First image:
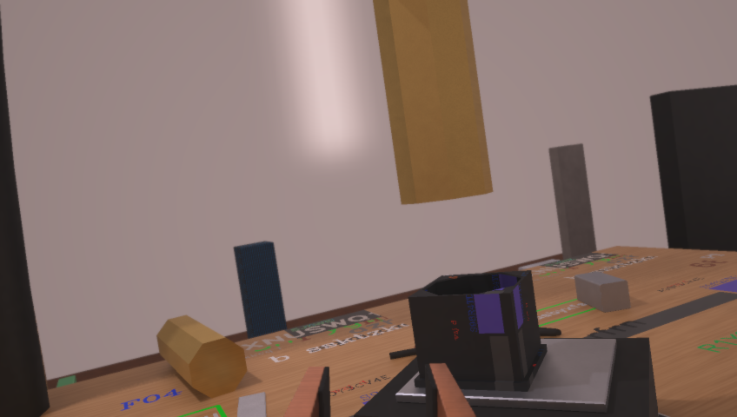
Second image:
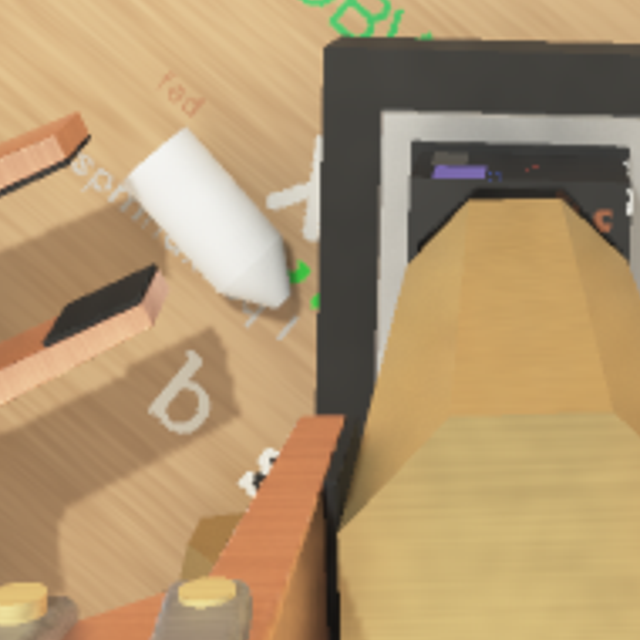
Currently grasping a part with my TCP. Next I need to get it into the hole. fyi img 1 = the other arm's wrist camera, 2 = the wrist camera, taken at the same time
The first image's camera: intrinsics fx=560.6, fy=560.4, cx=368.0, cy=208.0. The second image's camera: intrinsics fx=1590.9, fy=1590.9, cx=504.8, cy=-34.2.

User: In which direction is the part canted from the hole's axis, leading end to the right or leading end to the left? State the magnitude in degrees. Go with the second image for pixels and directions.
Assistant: Left, 1°
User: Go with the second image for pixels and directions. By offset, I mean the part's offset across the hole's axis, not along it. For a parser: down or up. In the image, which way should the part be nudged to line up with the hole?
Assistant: down
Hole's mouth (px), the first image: (471, 283)
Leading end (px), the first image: (447, 198)
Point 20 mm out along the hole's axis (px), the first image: (465, 239)
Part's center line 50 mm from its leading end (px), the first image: (432, 87)
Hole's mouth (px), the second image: (517, 290)
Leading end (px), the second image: (517, 309)
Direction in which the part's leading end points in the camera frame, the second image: [-0.01, -0.03, 1.00]
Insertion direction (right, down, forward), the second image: [0.01, -0.03, 1.00]
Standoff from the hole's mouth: 39 mm
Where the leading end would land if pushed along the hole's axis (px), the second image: (517, 261)
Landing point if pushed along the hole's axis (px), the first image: (459, 283)
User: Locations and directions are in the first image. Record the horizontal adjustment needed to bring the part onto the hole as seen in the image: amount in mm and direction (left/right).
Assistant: 6 mm right
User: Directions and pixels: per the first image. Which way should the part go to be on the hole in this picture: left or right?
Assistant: right
